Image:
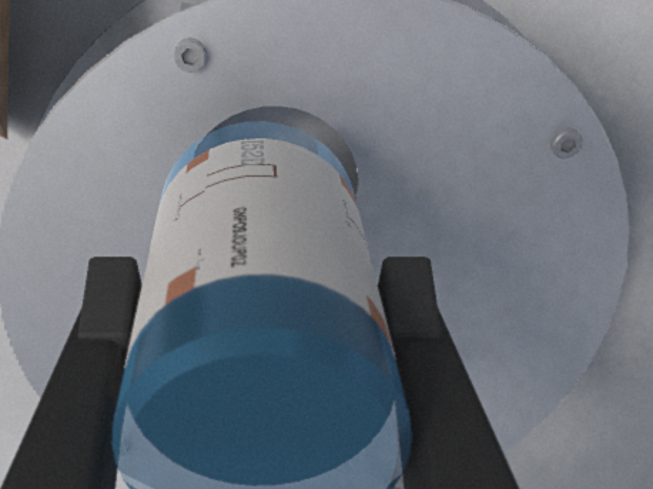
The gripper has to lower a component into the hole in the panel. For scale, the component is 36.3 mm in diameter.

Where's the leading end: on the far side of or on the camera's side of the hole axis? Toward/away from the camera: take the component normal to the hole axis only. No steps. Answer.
Camera's side
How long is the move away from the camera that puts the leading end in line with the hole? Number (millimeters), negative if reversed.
6.9
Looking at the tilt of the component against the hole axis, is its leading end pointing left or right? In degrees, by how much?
1 deg right
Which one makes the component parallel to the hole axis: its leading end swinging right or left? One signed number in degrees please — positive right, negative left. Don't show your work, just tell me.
-1
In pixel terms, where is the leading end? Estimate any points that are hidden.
x=257, y=211
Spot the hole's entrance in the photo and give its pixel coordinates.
x=272, y=190
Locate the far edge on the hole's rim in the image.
x=277, y=264
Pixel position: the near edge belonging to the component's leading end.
x=250, y=128
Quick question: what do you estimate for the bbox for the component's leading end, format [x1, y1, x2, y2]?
[172, 128, 343, 283]
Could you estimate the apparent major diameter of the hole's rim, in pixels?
173
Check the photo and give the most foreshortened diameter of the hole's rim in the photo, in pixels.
157
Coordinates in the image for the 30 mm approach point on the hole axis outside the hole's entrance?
x=279, y=262
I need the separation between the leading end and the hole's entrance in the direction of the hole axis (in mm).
22.1
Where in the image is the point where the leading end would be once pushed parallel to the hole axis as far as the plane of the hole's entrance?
x=254, y=162
